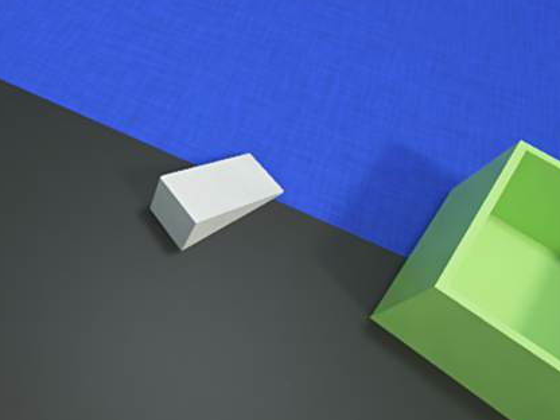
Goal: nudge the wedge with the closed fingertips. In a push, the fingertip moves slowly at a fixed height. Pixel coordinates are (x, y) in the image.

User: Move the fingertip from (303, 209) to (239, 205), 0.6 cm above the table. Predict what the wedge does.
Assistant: It slides, and turns counterclockwise by about 15° (seen from above).
